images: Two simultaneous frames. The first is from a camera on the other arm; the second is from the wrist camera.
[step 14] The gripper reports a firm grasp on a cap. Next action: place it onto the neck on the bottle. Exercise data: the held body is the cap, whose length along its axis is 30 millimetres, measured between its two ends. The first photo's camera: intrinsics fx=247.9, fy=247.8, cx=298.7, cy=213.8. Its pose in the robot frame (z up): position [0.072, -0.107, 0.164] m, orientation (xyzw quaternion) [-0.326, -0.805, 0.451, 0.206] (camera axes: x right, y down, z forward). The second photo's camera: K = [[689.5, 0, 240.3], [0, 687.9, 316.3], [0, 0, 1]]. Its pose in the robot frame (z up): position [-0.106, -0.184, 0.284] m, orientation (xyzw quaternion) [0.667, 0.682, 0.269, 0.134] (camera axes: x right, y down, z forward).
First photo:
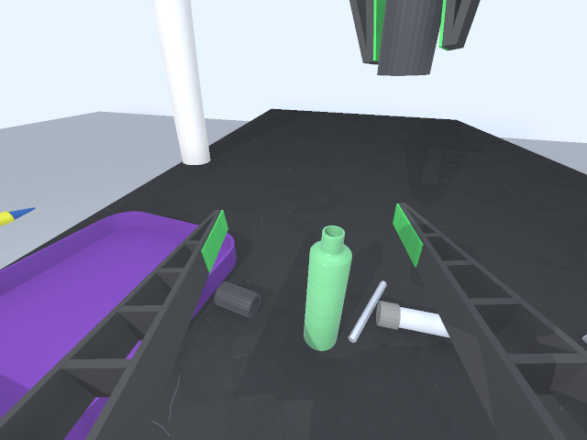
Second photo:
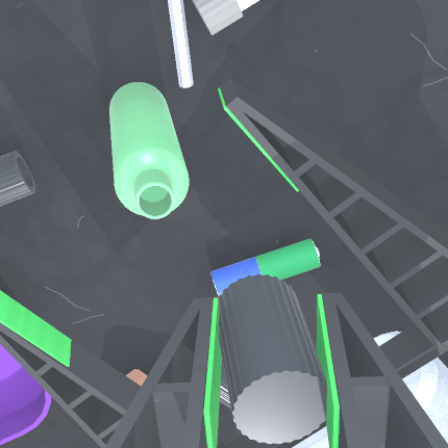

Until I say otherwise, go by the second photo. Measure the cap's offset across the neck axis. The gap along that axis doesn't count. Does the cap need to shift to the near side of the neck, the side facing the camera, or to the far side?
far
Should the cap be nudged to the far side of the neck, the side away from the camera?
Yes
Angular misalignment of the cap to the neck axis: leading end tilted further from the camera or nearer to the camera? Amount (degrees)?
3° nearer
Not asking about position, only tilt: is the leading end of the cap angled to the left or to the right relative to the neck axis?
Right
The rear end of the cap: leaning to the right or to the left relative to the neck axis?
Left
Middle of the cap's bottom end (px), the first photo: [402, 74]
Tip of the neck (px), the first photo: [333, 231]
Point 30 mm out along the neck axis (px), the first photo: [340, 179]
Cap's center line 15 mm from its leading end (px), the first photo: [411, 22]
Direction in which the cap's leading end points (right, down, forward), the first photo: [0.03, 0.85, 0.52]
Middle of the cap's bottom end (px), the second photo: [256, 309]
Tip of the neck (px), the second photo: [155, 201]
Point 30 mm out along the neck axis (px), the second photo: [163, 247]
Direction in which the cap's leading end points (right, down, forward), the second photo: [-0.14, -0.59, 0.79]
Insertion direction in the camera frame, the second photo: [-0.18, -0.55, 0.82]
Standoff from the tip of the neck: 73.9 mm
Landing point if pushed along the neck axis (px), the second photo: [208, 177]
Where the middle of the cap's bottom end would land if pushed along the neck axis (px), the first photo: [366, 238]
